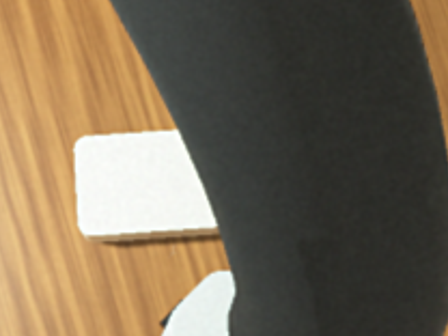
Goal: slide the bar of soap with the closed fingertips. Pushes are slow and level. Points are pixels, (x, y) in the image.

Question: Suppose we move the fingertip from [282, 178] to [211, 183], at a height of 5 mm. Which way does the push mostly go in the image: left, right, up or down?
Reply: left

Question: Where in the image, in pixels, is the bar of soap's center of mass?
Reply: [155, 185]

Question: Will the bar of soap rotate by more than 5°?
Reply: No.
